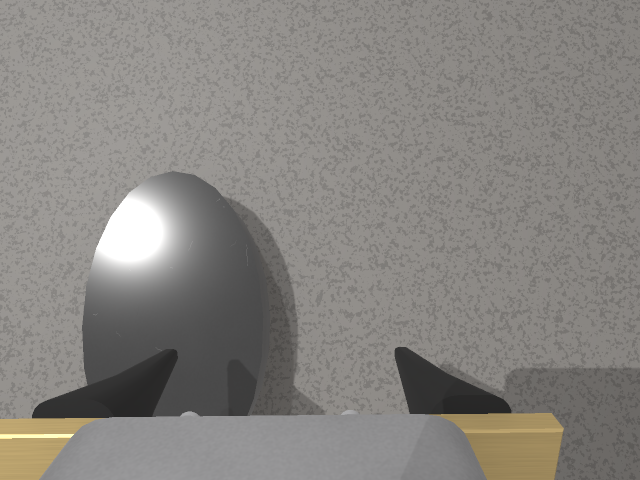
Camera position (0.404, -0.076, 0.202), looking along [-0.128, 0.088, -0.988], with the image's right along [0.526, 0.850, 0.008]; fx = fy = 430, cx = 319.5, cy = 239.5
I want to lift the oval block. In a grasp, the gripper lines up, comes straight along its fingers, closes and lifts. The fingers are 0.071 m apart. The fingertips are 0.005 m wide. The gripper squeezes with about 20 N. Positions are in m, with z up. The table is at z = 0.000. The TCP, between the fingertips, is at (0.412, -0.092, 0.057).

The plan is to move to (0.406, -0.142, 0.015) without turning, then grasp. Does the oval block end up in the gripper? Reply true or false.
true
